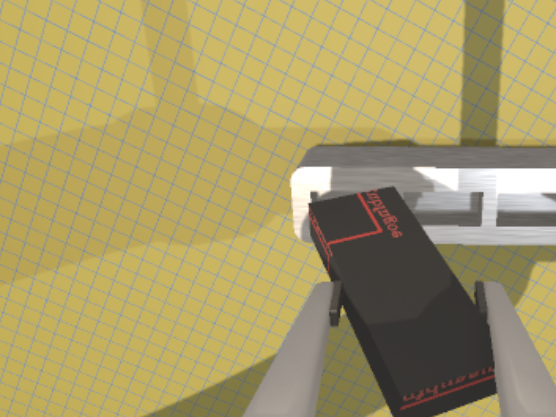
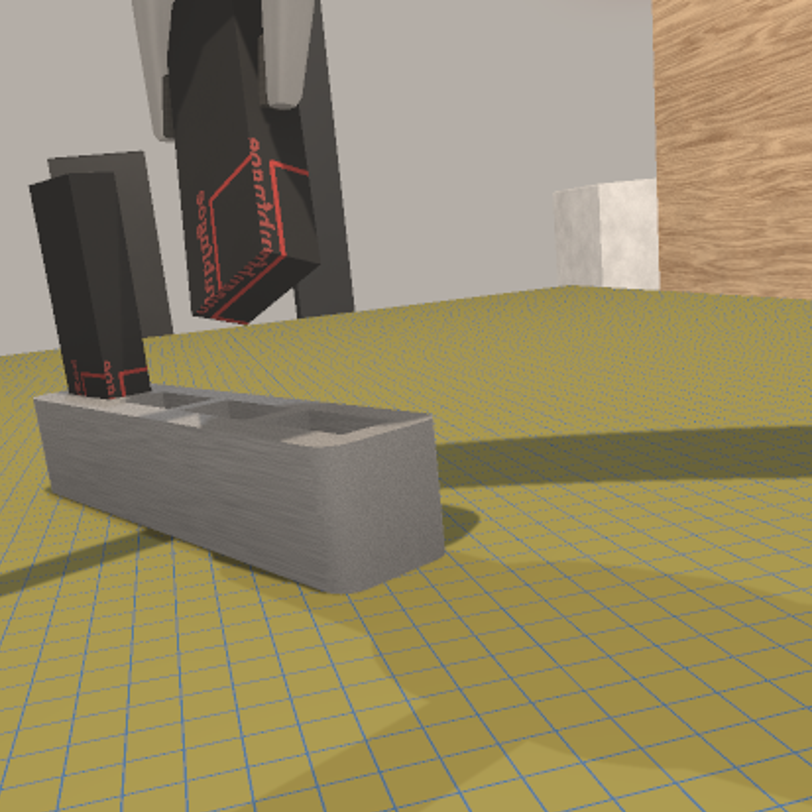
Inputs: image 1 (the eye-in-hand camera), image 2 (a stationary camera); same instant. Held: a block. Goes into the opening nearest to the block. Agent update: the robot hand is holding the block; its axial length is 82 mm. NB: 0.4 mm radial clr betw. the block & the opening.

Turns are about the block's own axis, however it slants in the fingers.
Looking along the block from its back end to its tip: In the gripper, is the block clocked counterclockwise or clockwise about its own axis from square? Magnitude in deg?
4° clockwise
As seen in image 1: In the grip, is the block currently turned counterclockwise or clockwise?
clockwise
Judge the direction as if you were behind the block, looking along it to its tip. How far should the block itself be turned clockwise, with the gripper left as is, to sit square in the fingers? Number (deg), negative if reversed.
-4
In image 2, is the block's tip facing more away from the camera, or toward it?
toward
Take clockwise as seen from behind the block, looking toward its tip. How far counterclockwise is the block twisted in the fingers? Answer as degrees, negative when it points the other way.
-4
